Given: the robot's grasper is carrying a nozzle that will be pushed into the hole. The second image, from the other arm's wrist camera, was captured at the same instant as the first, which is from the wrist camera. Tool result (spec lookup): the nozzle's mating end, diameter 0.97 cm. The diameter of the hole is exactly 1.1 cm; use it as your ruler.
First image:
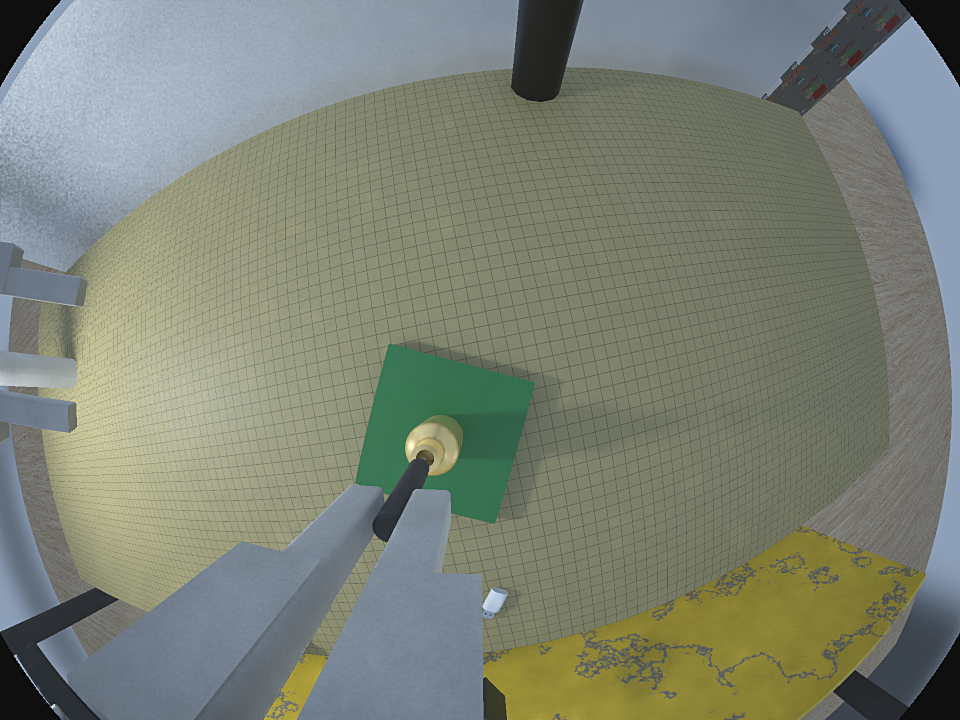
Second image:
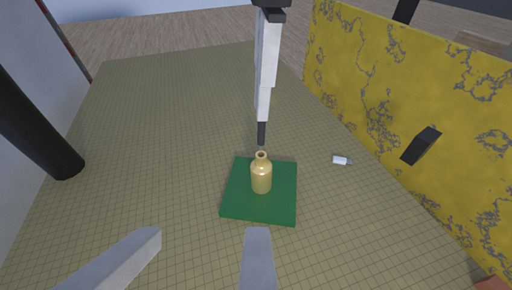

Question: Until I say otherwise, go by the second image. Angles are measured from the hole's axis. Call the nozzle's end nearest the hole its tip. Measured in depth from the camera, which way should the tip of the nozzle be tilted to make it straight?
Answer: Away from the camera
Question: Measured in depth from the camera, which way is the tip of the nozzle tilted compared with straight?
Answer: Toward the camera
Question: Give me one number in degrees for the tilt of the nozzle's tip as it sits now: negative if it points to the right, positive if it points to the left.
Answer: +2°
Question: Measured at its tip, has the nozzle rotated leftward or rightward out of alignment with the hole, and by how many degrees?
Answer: Leftward, 2°
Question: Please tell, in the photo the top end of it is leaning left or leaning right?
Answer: right
